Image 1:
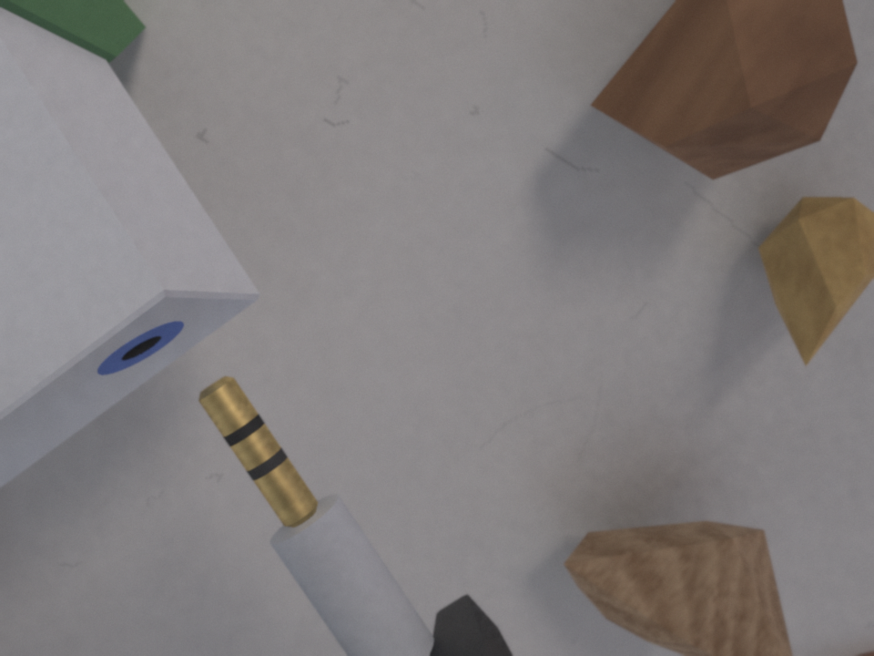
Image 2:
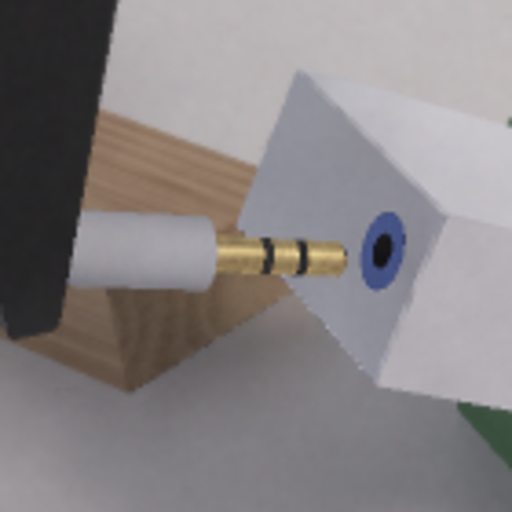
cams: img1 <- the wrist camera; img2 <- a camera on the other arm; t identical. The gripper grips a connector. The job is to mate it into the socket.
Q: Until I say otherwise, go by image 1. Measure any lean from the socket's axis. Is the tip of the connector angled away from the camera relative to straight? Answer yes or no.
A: no
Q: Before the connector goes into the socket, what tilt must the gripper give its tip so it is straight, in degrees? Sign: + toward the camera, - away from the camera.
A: -11.9°
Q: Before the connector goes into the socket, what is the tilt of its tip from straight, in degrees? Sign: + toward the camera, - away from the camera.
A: +11.9°
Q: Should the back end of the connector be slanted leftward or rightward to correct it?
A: It should be slanted leftward.
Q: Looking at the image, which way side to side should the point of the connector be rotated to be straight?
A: Right
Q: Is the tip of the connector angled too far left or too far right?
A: Too far left
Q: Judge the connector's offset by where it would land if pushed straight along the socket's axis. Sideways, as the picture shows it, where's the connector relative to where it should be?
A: Too far right
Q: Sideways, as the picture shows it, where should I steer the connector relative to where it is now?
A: Further left
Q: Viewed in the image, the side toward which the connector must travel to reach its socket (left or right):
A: Left
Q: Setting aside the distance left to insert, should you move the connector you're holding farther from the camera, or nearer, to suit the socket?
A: Farther
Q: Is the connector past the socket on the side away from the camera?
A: No
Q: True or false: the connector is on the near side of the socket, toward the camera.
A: True
